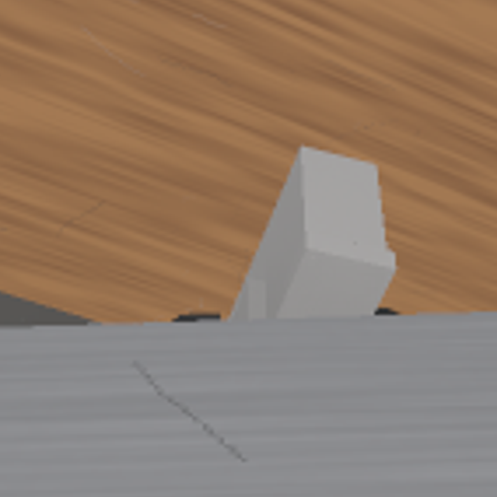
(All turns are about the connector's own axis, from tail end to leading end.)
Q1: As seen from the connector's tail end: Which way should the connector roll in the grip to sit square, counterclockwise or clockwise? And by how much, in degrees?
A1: Counterclockwise, 19 deg

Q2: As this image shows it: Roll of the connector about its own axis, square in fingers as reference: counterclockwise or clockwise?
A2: Clockwise

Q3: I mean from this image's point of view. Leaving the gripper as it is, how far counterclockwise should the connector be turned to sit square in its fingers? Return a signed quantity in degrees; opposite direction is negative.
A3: 19
